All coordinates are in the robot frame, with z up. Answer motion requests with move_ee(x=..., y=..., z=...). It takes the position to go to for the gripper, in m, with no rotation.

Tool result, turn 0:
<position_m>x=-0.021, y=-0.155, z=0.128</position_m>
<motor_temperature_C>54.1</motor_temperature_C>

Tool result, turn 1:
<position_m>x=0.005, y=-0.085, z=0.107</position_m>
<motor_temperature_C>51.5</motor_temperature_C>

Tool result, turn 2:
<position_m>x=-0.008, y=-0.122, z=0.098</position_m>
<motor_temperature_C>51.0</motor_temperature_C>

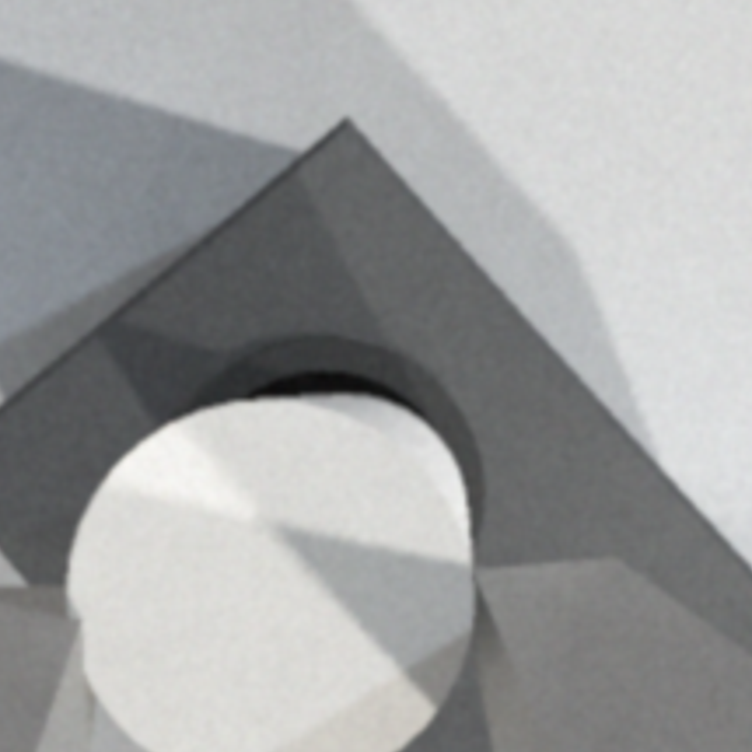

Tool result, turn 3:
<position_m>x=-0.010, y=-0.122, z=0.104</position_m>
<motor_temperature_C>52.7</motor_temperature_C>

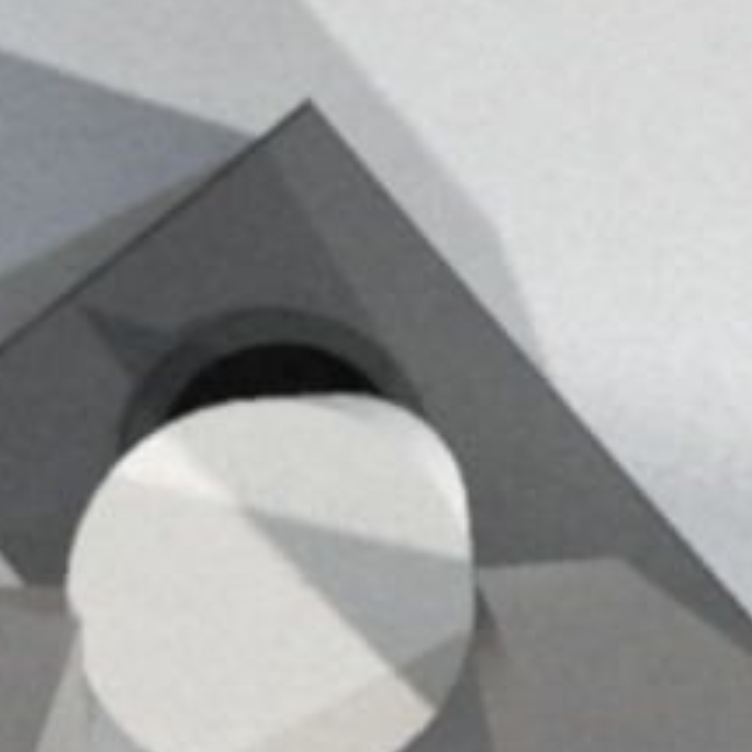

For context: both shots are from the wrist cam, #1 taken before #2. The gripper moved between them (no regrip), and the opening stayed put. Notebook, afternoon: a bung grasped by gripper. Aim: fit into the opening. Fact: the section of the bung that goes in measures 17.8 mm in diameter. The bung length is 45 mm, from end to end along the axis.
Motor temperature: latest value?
52.7 C
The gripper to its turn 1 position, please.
move_ee(x=0.005, y=-0.085, z=0.107)
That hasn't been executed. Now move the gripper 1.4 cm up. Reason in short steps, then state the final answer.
Now at x=-0.010, y=-0.122, z=0.104
Move by x=0.000, y=0.000, z=0.014
x: -0.010 + 0.000 = -0.010
y: -0.122 + 0.000 = -0.122
z: 0.104 + 0.014 = 0.118
Answer: move_ee(x=-0.010, y=-0.122, z=0.118)
